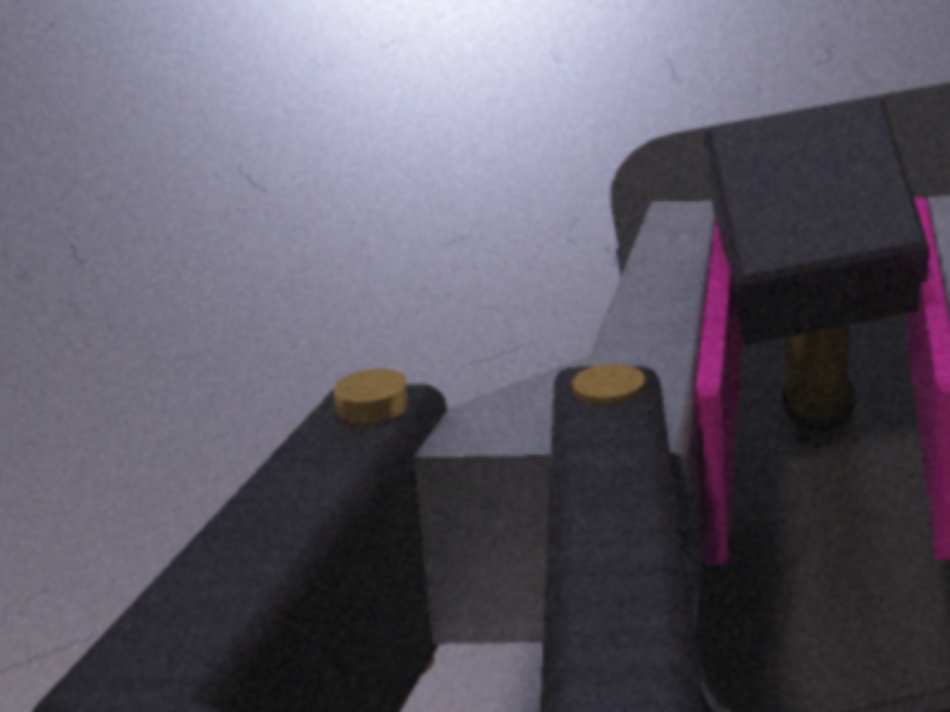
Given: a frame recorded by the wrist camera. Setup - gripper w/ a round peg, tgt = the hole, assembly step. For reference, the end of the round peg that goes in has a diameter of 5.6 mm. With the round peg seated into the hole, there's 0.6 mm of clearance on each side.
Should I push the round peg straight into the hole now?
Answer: Yes. It's lined up and straight, so push it straight in.
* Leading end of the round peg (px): (817, 393)
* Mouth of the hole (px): (818, 398)
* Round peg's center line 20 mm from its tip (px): (815, 277)
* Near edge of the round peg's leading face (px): (818, 420)
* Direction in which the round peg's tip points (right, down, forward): [0.01, 0.60, 0.80]
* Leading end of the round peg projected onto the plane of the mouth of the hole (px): (817, 400)
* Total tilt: 0°
